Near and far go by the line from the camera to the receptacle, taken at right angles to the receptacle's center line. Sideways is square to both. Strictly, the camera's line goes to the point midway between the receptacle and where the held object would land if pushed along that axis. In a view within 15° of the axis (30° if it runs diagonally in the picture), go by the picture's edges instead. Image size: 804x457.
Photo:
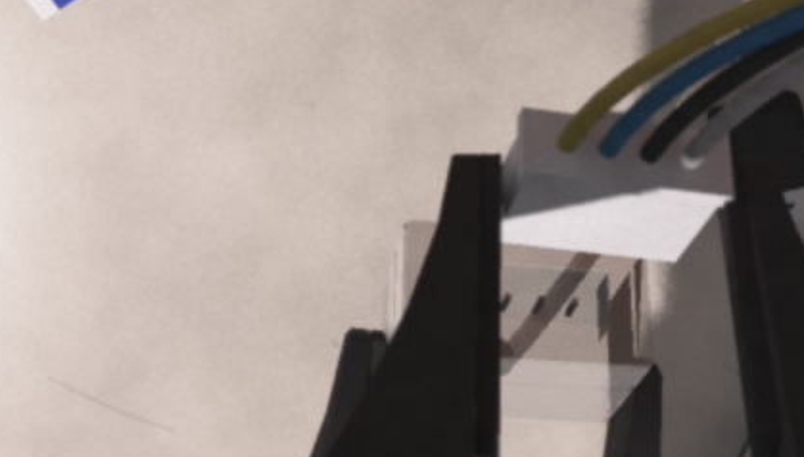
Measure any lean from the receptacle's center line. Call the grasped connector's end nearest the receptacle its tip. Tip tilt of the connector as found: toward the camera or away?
As found, the tip is tilted 5° toward the camera.
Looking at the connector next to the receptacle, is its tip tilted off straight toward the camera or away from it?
Its tip is tilted off toward the camera.
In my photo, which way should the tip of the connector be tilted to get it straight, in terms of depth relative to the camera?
Away from the camera
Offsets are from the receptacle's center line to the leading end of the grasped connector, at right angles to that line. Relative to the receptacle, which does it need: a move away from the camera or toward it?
away
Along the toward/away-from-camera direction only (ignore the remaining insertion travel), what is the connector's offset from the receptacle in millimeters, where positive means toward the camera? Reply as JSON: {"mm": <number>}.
{"mm": 3}
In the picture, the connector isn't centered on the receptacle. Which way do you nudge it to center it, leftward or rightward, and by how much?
Leftward, 2 mm
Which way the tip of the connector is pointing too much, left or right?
It points too much to the left.
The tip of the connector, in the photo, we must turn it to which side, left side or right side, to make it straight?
right
